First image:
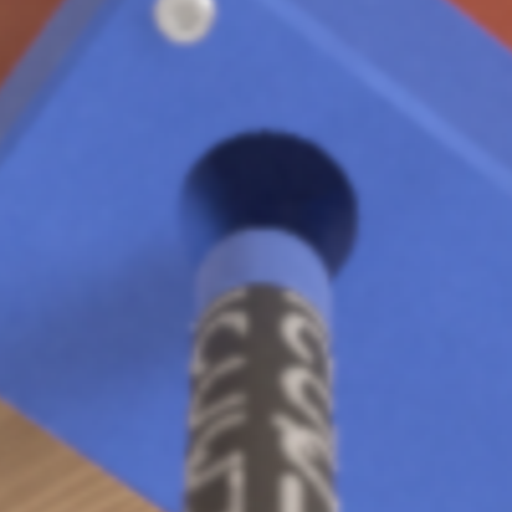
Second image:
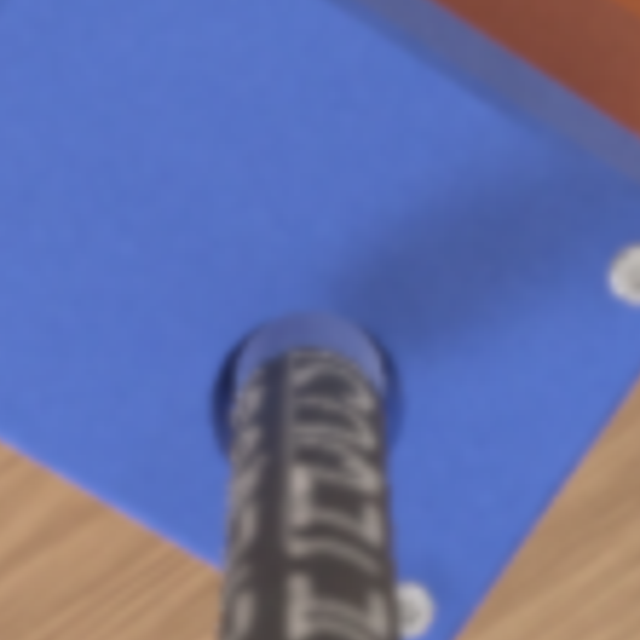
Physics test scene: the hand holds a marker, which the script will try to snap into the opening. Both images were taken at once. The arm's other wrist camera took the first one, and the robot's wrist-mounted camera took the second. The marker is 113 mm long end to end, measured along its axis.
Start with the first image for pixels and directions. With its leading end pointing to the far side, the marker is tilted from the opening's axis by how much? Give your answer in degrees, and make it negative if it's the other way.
0

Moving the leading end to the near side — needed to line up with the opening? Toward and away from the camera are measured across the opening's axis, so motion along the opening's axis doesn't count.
yes

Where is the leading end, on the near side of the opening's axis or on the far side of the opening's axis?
far side

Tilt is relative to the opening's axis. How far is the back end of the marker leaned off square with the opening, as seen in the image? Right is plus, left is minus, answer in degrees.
4°

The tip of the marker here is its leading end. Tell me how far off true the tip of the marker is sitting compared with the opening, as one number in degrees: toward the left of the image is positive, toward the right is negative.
4°
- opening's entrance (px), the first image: (267, 218)
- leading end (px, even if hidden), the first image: (262, 287)
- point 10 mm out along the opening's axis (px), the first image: (259, 264)
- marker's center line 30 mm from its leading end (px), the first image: (260, 455)
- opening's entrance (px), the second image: (307, 408)
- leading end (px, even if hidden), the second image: (309, 377)
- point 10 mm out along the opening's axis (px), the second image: (315, 447)
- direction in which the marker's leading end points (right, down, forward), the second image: [0.00, -0.37, 0.93]
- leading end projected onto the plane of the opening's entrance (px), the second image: (305, 358)
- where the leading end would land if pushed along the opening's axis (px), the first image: (266, 263)
